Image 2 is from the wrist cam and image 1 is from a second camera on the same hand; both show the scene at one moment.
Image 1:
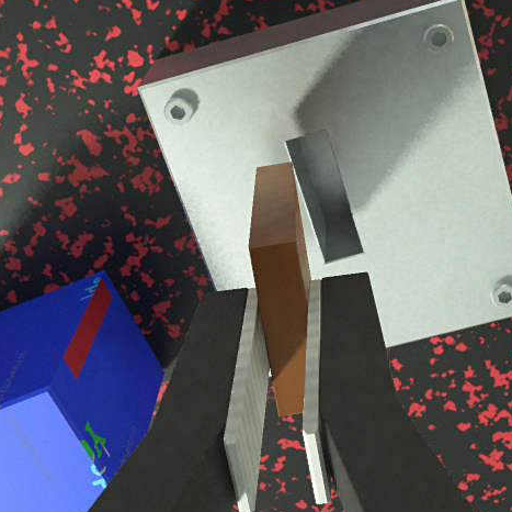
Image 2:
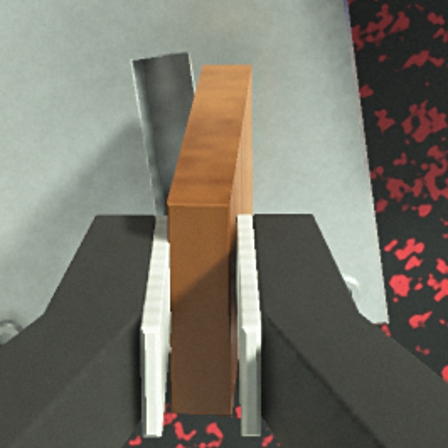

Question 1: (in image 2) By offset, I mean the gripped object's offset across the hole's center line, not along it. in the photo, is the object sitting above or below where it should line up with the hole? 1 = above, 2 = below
1
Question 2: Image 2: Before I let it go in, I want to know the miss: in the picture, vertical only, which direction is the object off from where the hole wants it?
Up
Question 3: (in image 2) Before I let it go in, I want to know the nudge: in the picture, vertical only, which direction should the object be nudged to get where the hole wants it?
Down
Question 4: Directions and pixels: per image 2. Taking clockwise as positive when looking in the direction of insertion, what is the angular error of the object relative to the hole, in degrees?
8°
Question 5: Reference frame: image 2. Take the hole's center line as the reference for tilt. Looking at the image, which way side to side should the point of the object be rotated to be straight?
Left
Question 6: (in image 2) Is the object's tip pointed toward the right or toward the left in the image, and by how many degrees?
Toward the right, 4°
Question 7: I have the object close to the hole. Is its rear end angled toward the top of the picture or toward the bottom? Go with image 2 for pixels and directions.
Bottom
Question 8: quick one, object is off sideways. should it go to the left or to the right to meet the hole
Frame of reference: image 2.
to the left
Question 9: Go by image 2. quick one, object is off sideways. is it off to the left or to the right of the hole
to the right
